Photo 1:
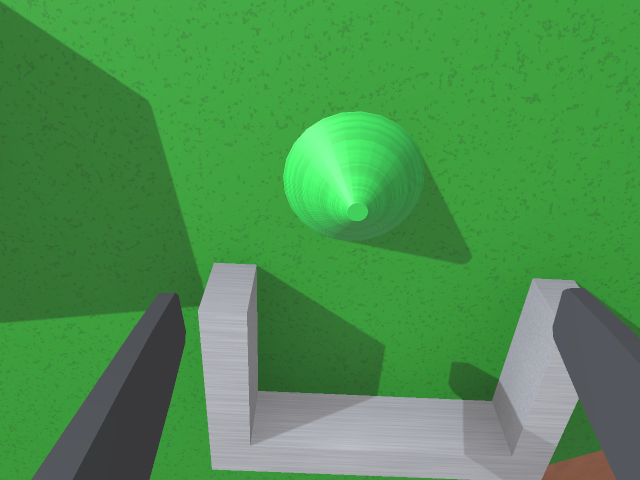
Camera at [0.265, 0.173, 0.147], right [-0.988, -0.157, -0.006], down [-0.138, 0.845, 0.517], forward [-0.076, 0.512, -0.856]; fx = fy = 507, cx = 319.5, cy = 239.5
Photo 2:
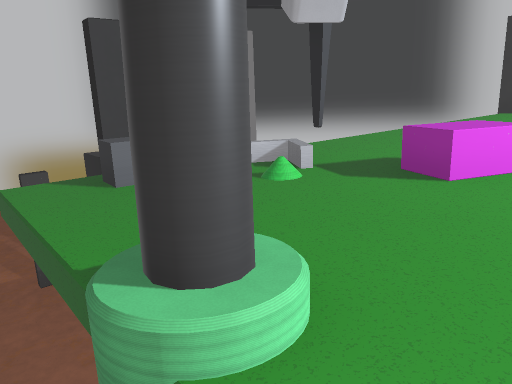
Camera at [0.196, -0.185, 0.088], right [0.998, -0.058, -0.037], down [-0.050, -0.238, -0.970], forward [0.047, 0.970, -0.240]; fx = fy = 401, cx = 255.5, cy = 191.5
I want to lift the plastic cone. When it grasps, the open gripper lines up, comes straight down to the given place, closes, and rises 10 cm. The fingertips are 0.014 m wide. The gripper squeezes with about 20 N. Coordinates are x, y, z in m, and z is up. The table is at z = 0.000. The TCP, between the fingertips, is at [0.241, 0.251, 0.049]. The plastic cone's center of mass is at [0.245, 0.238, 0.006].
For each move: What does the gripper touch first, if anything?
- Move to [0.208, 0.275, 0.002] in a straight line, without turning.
The U-shaped solid steel block
